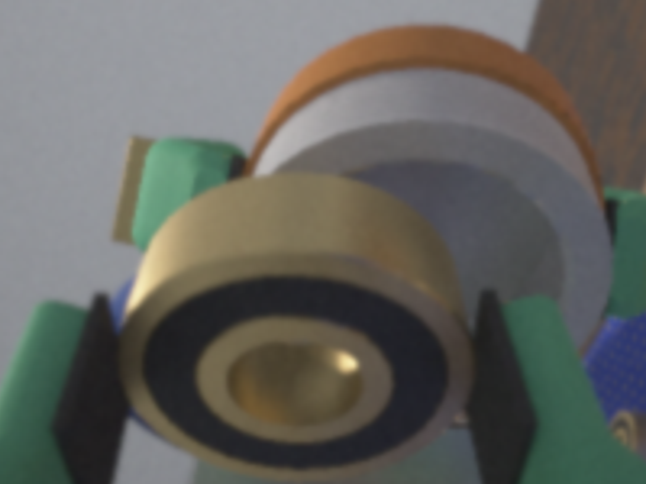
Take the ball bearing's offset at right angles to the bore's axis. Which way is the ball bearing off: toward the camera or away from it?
Toward the camera, 2 mm.
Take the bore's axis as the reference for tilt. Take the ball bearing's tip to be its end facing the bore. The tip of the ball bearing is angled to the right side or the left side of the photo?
It is angled to the left side.
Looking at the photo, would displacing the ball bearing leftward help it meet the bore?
No
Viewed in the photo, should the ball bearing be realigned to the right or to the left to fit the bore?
Right
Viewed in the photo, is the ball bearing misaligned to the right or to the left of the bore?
Left
